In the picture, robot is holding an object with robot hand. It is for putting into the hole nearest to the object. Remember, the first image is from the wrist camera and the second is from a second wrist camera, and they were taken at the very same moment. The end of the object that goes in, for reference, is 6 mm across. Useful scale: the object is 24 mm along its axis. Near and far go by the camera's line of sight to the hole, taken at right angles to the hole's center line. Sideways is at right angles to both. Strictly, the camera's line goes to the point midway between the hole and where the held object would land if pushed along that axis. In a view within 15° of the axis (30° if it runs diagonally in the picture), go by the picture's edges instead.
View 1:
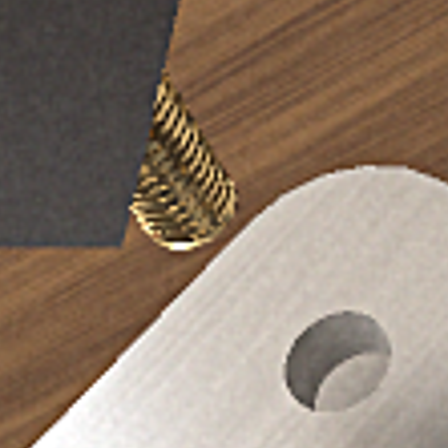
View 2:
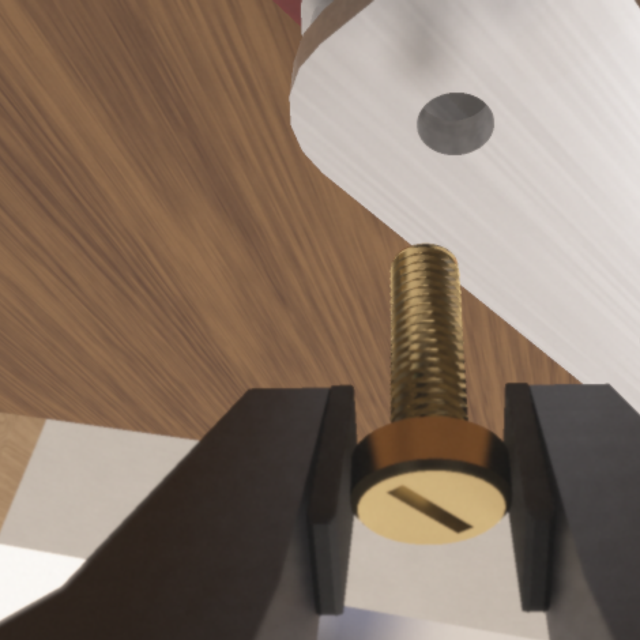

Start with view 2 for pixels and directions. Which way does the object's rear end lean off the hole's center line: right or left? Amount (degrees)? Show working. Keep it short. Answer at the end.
Tip at (424, 266)
20 mm back along its center line: (430, 463)
If it were straight, that would be at (427, 470)
The difference has a component of 3.7 px right
At about 13.78 px/mm, that's 3.7 / 13.78 = 0.3 mm
Its rear end leans asin(0.3 / 20) = 1° that way, so its tip points left
So: 1° right

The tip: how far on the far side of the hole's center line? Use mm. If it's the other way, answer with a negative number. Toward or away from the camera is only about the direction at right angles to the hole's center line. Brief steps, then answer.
View 2: tip at (424, 266), hole at (455, 125)
View 1: tip at (192, 210), hole at (337, 360)
Let g be the gap along the axis, d the offset away from view 2's camera, and s the offset to the right in view 2
s ≈ -3.0 mm
In view 2 it looks 11.6 mm out along the axis: 0.63 g + 0.78 d + 0.02 s = 11.6
In view 1 it looks -1.9 mm across the axis (right is positive): -0.91 d - 0.41 s = -1.9
Solving: g = 14.2 mm, d = 3.4 mm
So: 3.4

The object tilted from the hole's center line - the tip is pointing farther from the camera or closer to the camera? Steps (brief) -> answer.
If it were straight, the object would be seen about 48° from end-on
It's seen about 45° from end-on
Its rear end leans 48 - 45 = 3° closer to the camera, so its tip points farther from the camera
So: Farther

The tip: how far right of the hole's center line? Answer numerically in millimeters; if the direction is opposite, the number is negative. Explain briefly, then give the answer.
Tip at (424, 266), hole at (455, 125)
Gap along the axis ≈ 14.3 mm
Pushed straight in, it lands at (423, 154)
Its miss has a component of 32.6 px left
Scale that way ≈ 10.68 px/mm
Offset = 32.6 / 10.68 = 3.1 mm
So: -3.1
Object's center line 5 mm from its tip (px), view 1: (160, 160)
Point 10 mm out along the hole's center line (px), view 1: (276, 274)
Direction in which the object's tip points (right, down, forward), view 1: [0.36, 0.66, 0.66]
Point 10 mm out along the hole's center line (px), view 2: (458, 201)
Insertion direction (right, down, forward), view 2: [-0.02, -0.82, 0.57]
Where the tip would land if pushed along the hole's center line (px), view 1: (283, 335)

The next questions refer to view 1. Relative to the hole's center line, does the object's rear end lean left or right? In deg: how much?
2° right

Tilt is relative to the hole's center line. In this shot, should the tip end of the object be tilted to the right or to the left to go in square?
It should be tilted to the right.
